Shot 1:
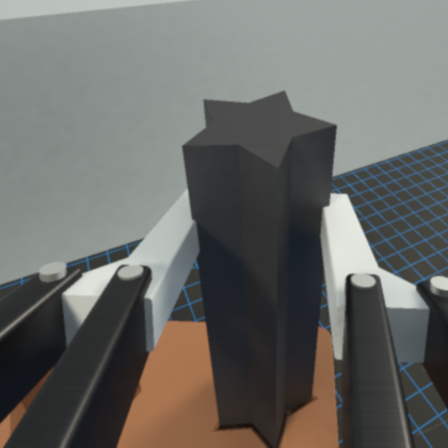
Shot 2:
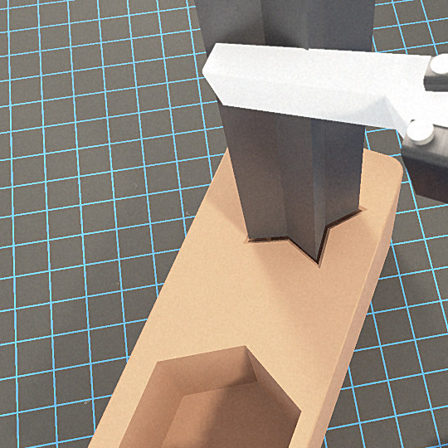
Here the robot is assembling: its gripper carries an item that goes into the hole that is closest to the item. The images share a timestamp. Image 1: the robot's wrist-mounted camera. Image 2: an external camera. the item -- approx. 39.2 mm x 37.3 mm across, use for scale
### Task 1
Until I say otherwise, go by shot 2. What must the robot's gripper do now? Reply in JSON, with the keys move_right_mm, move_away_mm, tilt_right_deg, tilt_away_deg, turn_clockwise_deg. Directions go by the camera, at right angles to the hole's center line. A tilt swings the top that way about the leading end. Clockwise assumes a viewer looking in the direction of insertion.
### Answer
{"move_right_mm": 0.4, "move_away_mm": -0.2, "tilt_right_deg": 0, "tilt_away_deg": 0, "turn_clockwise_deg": 0}
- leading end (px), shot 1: (263, 394)
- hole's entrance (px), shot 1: (263, 396)
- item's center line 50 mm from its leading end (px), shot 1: (261, 321)
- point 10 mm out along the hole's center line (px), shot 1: (263, 383)
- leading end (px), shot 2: (299, 207)
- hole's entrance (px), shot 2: (300, 208)
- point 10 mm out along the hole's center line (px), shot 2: (299, 195)
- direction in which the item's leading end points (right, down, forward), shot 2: [-0.02, 0.40, 0.92]
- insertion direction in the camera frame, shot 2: [-0.02, 0.40, 0.92]
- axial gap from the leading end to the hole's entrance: 0 mm
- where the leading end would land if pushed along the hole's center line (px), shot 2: (299, 208)
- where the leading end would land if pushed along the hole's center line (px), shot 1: (263, 395)
